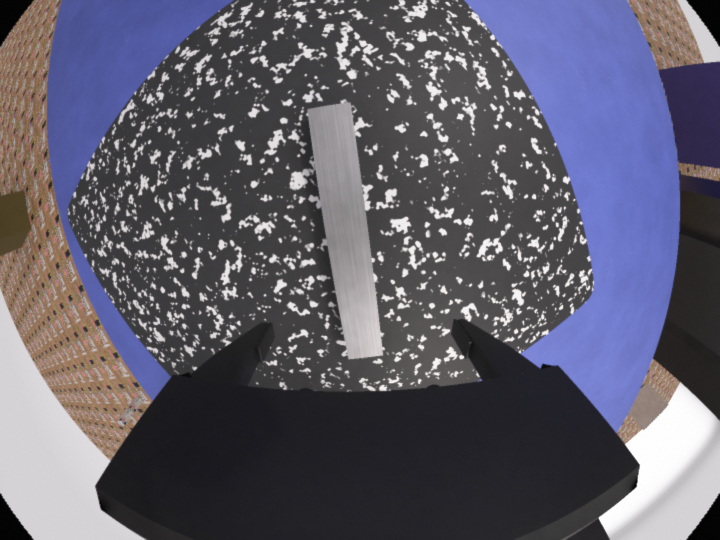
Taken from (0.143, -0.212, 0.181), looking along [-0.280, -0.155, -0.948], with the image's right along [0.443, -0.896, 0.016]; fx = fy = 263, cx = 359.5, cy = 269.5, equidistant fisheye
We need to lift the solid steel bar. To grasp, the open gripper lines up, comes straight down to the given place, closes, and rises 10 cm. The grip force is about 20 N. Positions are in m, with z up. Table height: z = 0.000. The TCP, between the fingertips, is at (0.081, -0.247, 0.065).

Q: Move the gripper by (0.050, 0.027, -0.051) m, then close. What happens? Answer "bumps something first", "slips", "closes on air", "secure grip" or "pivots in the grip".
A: secure grip

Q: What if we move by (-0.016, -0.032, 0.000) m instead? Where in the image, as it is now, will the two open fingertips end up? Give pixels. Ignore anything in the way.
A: (317, 372) and (476, 363)

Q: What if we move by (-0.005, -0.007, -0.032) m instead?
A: (294, 314) and (440, 312)

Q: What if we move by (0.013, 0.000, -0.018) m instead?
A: (289, 296) and (453, 293)

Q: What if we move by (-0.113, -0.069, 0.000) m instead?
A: (318, 461) and (432, 456)
